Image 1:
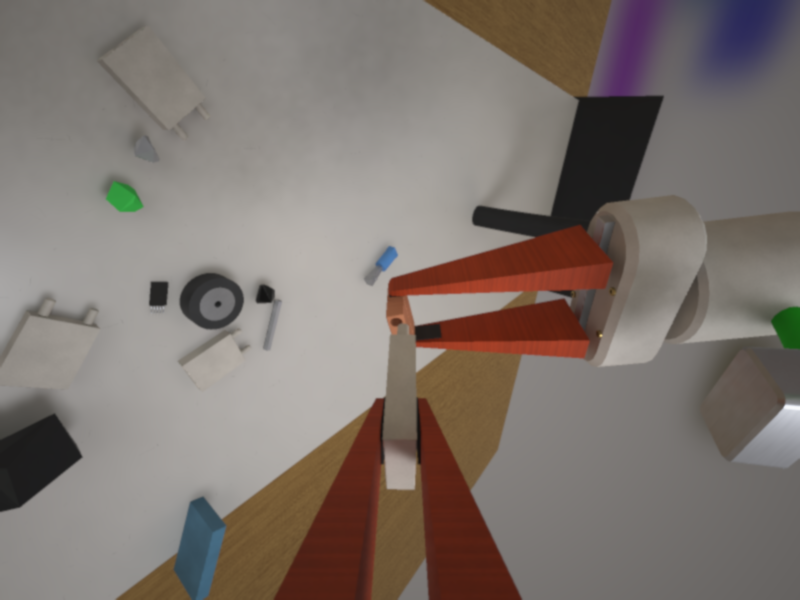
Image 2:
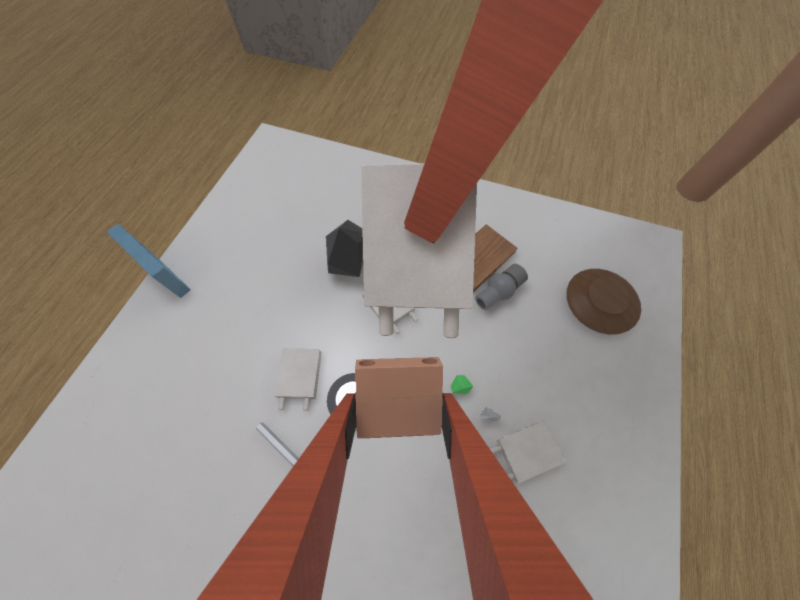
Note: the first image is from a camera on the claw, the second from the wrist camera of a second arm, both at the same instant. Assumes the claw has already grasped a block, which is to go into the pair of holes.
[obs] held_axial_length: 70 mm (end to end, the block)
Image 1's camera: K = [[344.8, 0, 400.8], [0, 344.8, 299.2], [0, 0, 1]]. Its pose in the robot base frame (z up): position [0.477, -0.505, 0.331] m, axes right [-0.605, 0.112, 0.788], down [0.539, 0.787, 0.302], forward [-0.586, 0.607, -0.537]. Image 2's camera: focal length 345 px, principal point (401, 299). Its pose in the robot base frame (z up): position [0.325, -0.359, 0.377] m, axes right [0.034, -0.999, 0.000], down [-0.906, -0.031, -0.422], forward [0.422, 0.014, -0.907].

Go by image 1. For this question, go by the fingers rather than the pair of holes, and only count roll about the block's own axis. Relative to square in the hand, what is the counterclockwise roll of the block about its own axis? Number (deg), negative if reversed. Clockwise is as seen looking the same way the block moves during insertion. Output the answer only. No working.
0.0
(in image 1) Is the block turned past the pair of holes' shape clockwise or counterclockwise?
clockwise
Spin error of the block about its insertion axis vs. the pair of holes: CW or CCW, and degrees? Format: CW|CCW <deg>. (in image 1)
CW 11.7
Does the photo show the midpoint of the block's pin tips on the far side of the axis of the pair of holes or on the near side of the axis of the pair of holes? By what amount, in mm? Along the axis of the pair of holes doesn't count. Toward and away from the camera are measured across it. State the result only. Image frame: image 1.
Near side, 9 mm
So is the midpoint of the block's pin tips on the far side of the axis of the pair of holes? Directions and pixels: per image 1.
No
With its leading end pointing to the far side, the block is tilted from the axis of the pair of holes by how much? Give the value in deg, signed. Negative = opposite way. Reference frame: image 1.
-0.1
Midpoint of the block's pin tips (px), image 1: (403, 344)
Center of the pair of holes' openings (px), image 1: (401, 338)
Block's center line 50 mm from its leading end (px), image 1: (401, 424)
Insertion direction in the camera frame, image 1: [0.01, -0.63, 0.77]
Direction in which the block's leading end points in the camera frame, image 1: [0.02, -0.64, 0.77]
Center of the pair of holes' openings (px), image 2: (398, 362)
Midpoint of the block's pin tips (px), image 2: (418, 335)
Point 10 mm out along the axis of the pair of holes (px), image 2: (398, 340)
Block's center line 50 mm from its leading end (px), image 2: (419, 217)
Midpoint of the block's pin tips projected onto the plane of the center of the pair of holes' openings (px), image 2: (417, 364)
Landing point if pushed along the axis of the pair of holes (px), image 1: (403, 328)
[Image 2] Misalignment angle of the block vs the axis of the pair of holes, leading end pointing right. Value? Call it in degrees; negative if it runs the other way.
0.0
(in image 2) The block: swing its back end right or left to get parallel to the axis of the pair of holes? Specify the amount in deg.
0.0 degrees
